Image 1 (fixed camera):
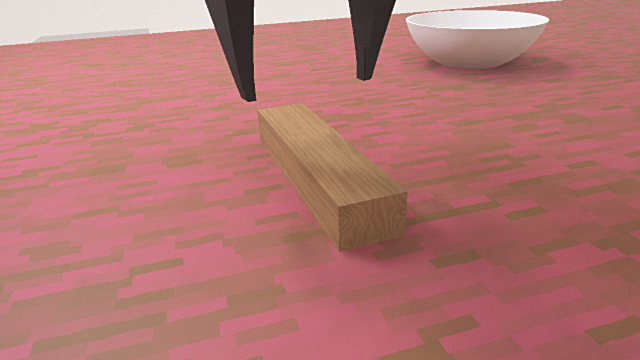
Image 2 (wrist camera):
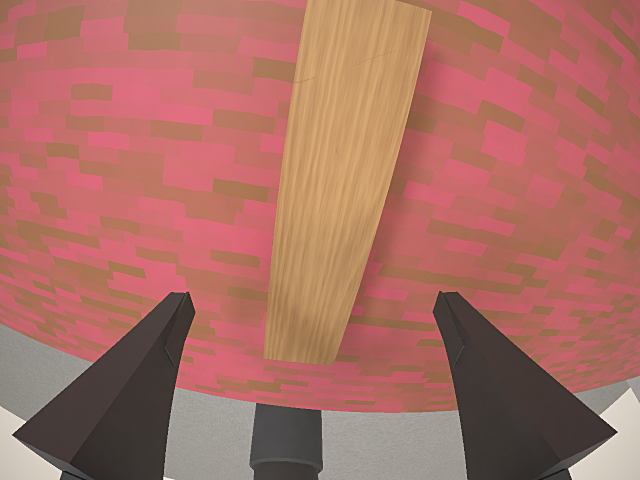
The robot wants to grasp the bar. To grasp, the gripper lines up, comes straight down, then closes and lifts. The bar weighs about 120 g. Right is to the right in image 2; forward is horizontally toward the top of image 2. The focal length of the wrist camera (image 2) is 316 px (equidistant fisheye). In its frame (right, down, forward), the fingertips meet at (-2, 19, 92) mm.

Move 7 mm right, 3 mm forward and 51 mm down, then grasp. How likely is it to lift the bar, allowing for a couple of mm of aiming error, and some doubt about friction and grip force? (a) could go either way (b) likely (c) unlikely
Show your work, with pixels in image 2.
Open fingertips: (241, 214) and (415, 215)
Their height above the table: 15 mm
Way in: clear.
The fingers overlap it by 13 mm from their tips.
Width at the pads: 40 mm
Once gripped, the pads press on it about 10° from head-on.
Weight: about 120 g
Center of mass: (324, 213), 1 mm horizontally from the middle of where it's gripped
The pads can hold that.
Answer: b
